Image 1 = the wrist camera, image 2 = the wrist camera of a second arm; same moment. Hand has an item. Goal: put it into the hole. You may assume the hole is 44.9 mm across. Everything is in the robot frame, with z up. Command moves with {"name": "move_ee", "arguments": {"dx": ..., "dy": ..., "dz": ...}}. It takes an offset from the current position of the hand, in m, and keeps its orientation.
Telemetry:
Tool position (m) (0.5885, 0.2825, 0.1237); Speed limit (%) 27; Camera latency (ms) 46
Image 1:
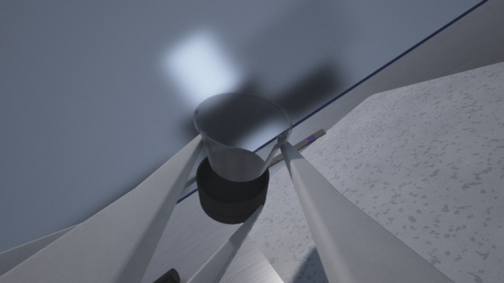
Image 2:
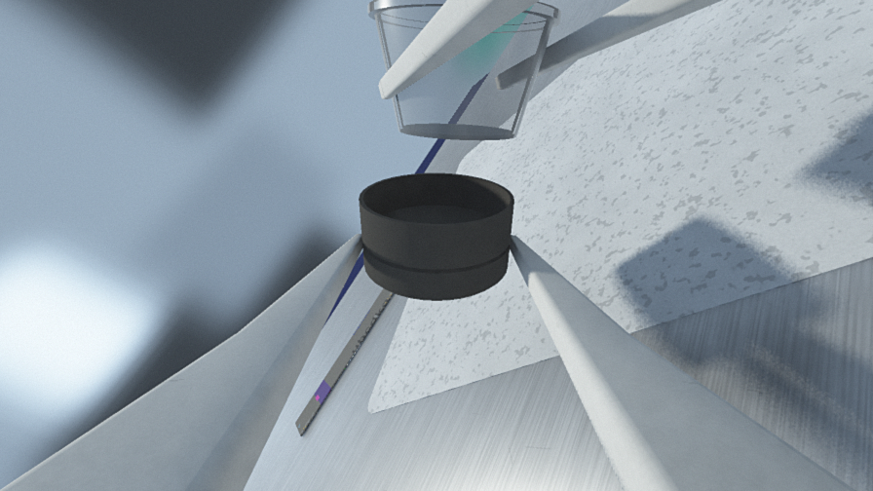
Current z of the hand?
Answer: 0.1237
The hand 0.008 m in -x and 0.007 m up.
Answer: {"name": "move_ee", "arguments": {"dx": -0.0080, "dy": 0.0000, "dz": 0.0070}}
